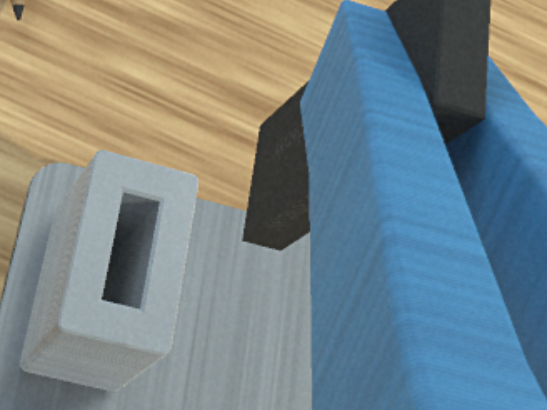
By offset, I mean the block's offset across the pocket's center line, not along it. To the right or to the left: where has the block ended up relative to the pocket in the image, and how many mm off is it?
To the right, 14.1 mm
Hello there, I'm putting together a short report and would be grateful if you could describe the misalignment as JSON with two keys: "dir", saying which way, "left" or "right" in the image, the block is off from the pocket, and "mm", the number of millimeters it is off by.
{"dir": "right", "mm": 14.1}
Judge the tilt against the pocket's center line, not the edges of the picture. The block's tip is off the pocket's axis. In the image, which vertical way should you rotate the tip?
Down
